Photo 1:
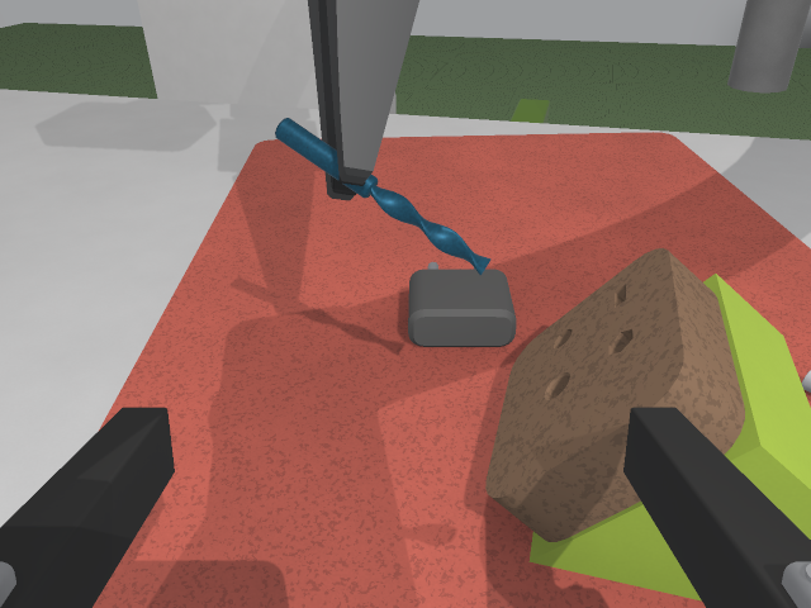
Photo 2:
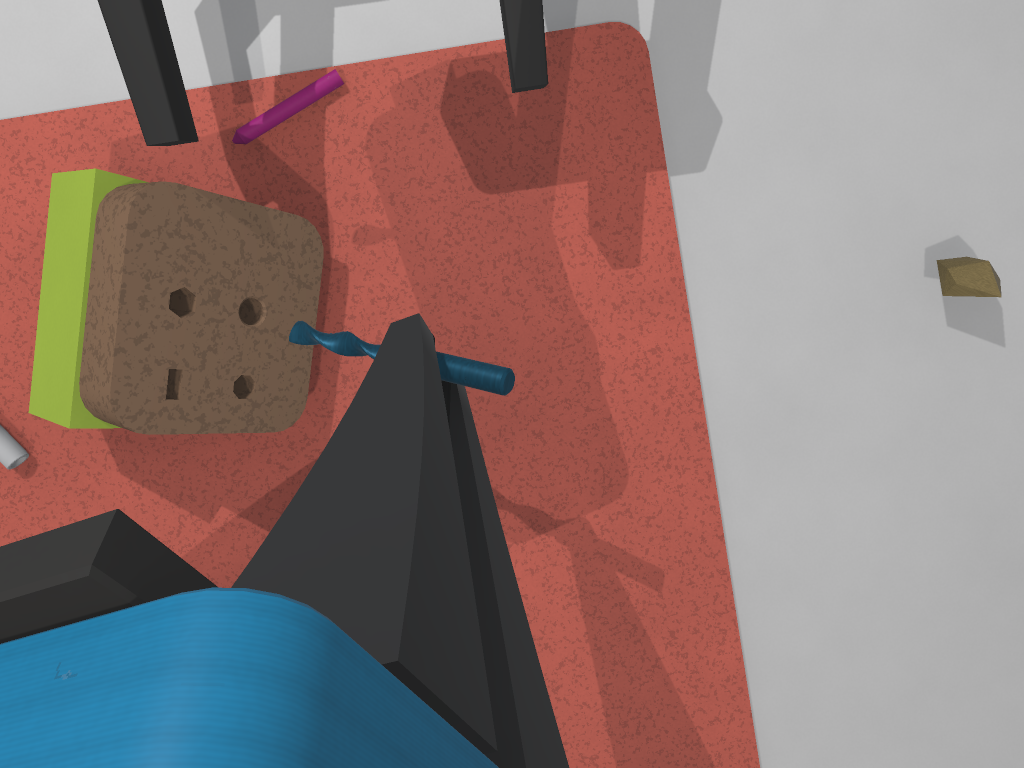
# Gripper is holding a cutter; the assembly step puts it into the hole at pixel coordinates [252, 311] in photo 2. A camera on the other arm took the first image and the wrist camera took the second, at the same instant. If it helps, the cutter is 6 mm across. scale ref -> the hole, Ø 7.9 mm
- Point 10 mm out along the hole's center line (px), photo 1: (529, 362)
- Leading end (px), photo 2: (295, 331)
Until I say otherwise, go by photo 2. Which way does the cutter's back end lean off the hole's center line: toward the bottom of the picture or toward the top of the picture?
Down
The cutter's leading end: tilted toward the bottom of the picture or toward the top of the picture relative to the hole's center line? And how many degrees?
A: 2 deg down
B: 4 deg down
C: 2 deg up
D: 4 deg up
D
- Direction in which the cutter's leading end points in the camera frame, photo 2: [-0.87, -0.21, 0.46]
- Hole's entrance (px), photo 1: (557, 386)
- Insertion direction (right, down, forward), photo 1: [0.76, 0.64, 0.14]
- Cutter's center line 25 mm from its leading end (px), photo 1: (403, 210)
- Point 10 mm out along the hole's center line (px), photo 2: (273, 314)
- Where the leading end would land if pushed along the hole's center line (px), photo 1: (588, 356)
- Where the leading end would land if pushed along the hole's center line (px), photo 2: (217, 320)
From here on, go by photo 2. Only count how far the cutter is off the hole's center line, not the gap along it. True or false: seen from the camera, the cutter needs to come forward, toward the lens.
False
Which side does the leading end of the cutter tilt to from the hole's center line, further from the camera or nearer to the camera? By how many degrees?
10 deg nearer
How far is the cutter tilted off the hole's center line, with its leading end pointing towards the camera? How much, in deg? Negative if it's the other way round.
10
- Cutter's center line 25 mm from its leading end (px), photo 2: (372, 349)
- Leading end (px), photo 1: (485, 267)
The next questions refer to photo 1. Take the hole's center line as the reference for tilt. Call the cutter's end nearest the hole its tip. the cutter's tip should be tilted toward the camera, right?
no
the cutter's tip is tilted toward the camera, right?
yes
